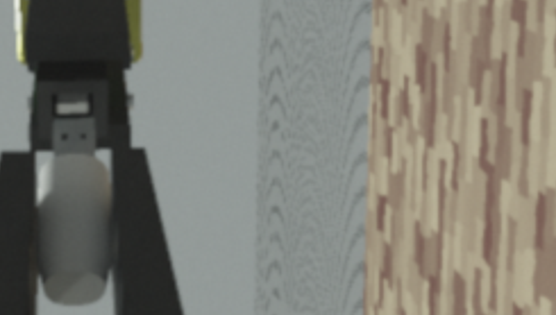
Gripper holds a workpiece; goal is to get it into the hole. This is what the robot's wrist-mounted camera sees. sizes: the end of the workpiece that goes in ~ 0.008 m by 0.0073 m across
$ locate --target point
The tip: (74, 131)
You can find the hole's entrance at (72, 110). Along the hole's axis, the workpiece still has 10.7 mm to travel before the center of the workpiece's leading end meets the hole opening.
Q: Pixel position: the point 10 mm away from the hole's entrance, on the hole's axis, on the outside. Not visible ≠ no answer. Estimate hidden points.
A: (72, 136)
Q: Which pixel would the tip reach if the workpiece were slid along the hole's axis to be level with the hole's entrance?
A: (74, 103)
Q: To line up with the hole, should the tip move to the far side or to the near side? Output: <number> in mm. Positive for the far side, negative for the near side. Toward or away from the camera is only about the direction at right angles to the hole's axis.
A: 1.6
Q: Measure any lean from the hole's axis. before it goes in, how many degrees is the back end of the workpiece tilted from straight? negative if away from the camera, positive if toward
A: -7°
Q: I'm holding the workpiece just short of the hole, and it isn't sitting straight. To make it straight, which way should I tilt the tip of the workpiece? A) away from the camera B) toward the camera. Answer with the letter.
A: A
